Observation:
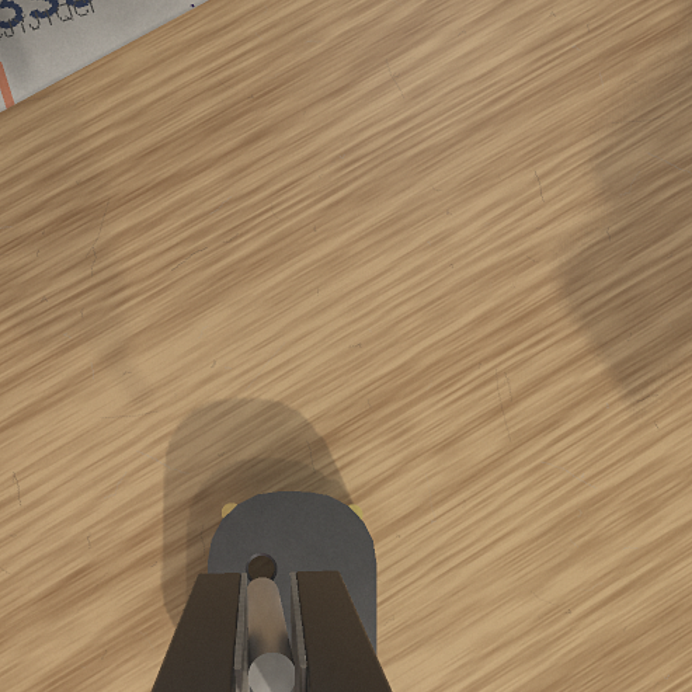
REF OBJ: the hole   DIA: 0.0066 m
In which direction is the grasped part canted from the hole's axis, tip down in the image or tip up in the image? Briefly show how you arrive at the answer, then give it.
Tip at [262, 594]
30 mm back along its center line: [267, 641]
If it were straight, that would be at [264, 614]
The difference has a component of 27.0 px down in the image
At about 7.04 px/mm, that's 27.0 / 7.04 = 3.8 mm
Its rear end leans asin(3.8 / 30) = 7° that way, so its tip points up in the image
Final answer: up
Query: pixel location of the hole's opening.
[261, 569]
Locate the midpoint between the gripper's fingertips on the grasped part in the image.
[269, 626]
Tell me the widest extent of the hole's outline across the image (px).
27 px
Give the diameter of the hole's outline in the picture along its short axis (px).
26 px
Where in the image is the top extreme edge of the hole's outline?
[261, 555]
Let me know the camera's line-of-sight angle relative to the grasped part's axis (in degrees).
13°
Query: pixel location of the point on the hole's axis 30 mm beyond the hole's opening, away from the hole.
[262, 579]
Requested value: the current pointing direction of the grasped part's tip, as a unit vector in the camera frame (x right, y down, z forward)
[-0.05, -0.02, 1.00]
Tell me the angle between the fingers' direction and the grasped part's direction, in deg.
7°
